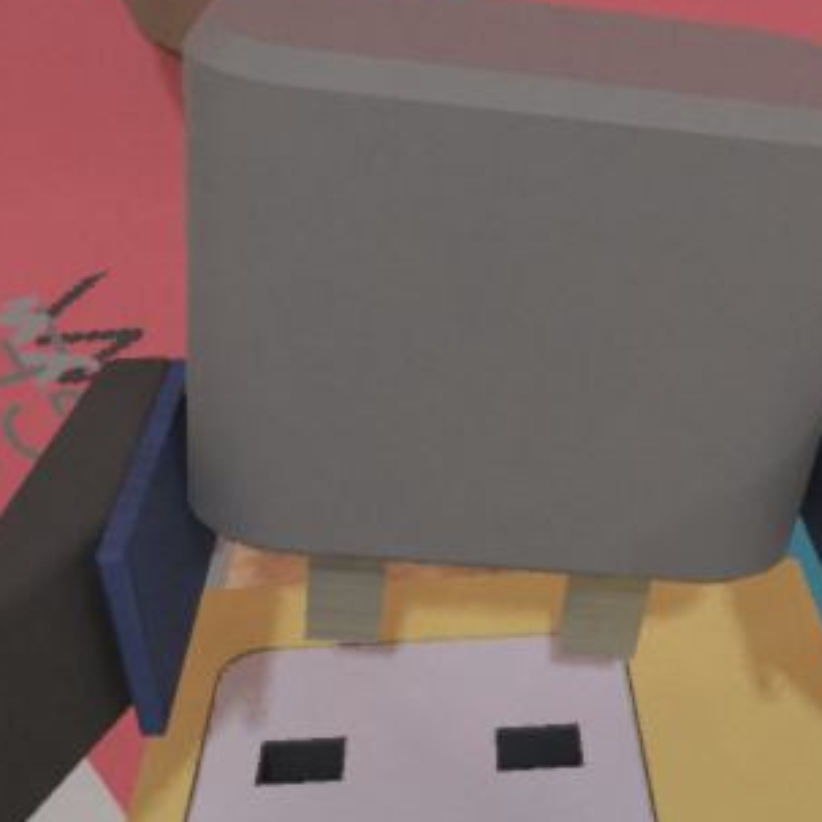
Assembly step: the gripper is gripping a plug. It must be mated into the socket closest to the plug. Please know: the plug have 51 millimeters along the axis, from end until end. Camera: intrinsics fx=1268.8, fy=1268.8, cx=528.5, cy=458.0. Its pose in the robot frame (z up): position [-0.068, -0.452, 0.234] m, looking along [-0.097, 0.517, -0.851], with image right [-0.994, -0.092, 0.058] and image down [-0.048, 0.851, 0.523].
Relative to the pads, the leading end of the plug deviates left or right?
Left

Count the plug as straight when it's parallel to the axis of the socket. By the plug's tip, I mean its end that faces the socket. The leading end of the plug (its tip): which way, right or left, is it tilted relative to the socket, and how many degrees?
Left, 9°

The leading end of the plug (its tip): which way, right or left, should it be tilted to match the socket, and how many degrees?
Right, 9°

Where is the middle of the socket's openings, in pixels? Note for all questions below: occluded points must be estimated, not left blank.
[420, 753]

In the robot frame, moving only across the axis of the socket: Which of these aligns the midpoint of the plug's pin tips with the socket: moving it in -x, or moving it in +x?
+x

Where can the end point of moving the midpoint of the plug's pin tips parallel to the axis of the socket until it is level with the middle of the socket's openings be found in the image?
[477, 754]

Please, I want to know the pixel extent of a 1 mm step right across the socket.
10.8

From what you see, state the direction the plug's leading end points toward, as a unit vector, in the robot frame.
[0.04, 1.00, 0.00]

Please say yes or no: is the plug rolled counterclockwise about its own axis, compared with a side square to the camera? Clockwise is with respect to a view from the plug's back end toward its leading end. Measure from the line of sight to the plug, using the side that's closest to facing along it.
Yes

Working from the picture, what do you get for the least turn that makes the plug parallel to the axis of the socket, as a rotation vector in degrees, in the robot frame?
[0, 0, 9]

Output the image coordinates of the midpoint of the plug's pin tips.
[470, 639]

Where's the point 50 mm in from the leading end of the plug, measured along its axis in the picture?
[550, 59]
